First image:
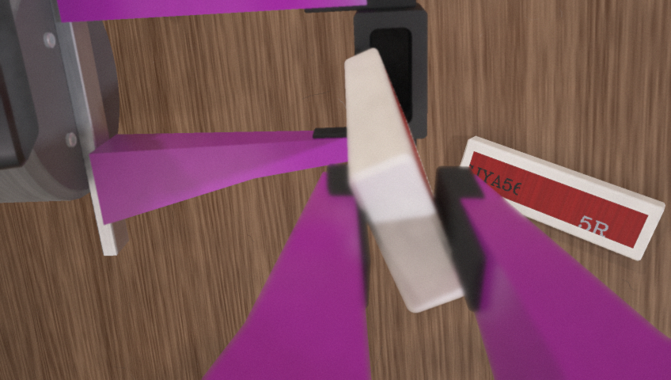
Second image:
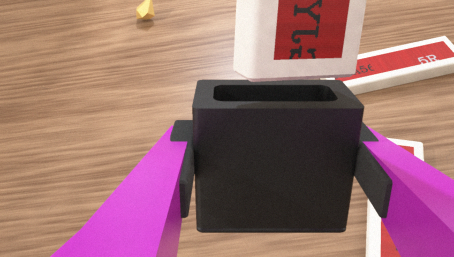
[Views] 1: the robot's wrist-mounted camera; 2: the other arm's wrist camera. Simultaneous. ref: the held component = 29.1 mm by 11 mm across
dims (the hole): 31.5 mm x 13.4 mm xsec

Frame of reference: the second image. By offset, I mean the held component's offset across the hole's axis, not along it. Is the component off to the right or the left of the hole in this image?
The right
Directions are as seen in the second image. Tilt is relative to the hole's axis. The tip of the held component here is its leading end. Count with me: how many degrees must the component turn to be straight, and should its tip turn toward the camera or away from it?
4 degrees, away from the camera.
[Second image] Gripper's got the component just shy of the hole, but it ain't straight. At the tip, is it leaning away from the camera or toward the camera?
Toward
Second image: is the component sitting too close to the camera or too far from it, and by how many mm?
too close to the camera, 4 mm
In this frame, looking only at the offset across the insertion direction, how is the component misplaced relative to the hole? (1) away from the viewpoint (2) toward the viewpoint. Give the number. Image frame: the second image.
2
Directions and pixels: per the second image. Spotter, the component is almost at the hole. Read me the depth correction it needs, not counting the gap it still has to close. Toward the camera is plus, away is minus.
-4 mm
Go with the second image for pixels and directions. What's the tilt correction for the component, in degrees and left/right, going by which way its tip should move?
2° right
